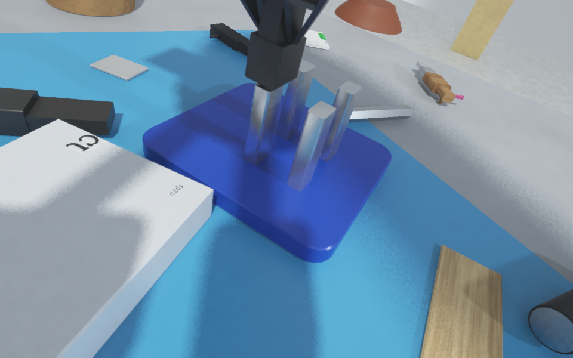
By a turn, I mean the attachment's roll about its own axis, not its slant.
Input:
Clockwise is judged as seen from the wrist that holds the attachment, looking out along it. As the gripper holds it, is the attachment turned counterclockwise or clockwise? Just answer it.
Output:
Clockwise
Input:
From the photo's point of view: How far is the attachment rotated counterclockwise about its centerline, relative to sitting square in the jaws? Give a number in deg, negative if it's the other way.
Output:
-4.5
